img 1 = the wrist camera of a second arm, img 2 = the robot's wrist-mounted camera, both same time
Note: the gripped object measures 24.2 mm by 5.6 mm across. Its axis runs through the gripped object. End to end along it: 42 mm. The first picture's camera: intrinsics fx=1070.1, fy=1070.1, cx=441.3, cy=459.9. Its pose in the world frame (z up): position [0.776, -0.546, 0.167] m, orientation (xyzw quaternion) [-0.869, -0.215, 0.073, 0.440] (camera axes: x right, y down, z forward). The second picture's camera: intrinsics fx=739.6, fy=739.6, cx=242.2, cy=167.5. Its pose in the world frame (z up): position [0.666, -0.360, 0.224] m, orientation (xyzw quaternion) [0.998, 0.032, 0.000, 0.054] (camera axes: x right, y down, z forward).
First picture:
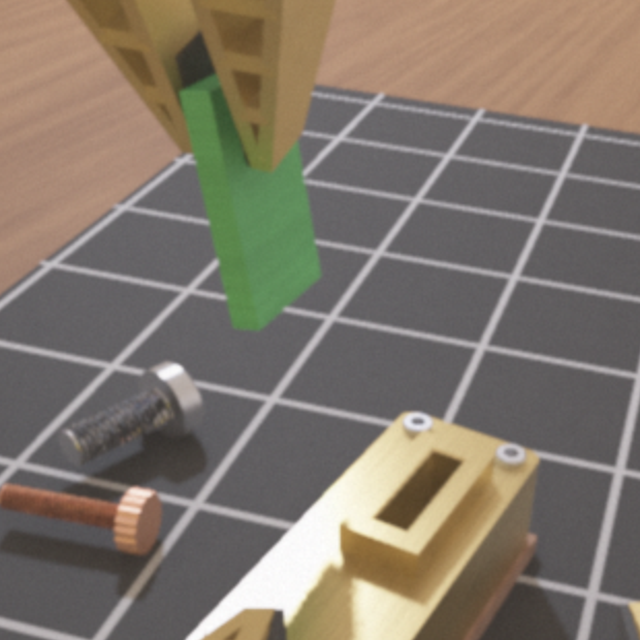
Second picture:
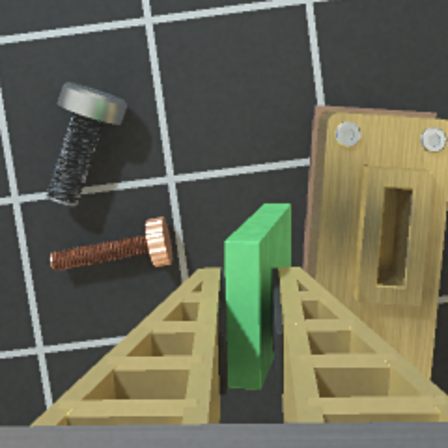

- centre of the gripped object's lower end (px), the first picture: [279, 301]
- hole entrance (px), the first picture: [420, 487]
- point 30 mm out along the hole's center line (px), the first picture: [429, 357]
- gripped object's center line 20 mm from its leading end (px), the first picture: [258, 199]
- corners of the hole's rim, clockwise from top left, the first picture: [433, 448], [464, 459], [406, 530], [373, 518]
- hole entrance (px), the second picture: [394, 237]
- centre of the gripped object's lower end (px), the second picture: [278, 259]
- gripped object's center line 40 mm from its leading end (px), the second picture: [245, 312]
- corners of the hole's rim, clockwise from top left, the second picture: [385, 188], [412, 189], [404, 286], [377, 285]
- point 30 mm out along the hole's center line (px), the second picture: [422, 265]
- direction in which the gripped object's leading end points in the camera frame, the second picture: [0.18, -0.10, 0.98]
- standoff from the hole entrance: 32.0 mm
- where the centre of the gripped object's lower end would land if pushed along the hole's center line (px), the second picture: [272, 230]
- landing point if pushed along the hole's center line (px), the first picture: [283, 439]

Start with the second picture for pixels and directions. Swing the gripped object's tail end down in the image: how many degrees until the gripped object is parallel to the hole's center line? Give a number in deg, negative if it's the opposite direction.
1

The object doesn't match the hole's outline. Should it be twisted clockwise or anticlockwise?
clockwise

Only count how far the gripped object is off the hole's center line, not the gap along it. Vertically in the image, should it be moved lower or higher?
Lower

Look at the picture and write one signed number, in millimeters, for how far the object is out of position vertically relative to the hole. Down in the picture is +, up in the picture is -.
-1.9 mm

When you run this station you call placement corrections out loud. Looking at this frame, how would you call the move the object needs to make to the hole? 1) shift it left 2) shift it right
2

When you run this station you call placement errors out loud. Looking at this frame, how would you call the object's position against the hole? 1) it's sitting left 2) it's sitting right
1

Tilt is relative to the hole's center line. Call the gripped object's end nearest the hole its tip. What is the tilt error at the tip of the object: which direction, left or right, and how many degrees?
Right, 10°

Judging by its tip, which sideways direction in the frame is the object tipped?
Right

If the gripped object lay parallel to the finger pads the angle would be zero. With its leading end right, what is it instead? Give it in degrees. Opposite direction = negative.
10
